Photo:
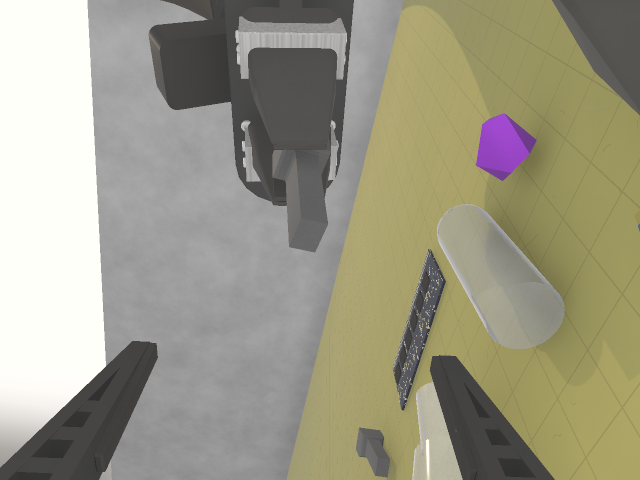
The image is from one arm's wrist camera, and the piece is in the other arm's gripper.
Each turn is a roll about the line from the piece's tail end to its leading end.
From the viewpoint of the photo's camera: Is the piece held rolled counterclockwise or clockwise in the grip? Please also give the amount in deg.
Clockwise, 16.9°

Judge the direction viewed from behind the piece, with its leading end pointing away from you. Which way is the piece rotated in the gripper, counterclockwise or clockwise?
Counterclockwise

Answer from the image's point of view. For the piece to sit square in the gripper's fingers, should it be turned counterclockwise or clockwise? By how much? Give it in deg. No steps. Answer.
Counterclockwise, 16.9°

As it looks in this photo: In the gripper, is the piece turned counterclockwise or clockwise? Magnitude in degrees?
Clockwise, 16.9°
